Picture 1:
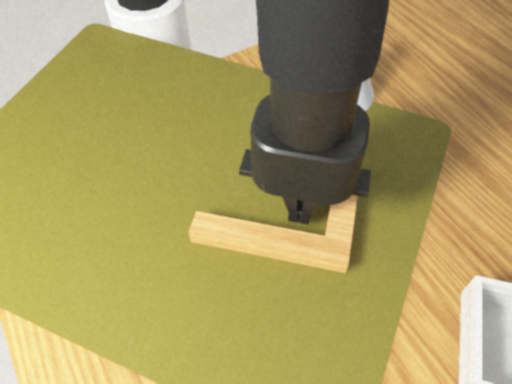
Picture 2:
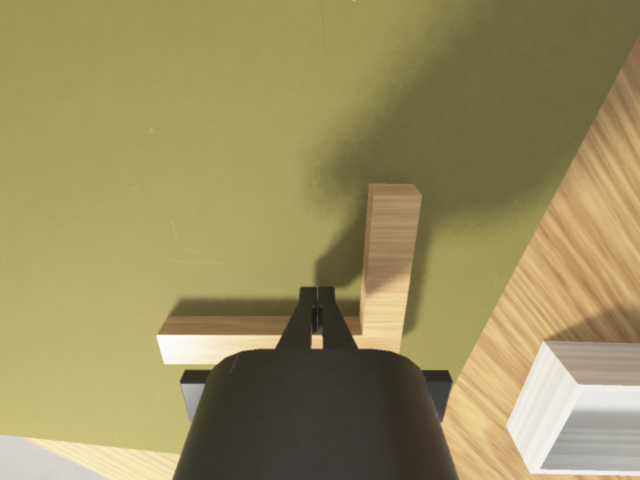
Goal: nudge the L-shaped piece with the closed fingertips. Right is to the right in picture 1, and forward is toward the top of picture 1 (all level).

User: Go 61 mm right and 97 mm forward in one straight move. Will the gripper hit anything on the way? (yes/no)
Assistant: yes
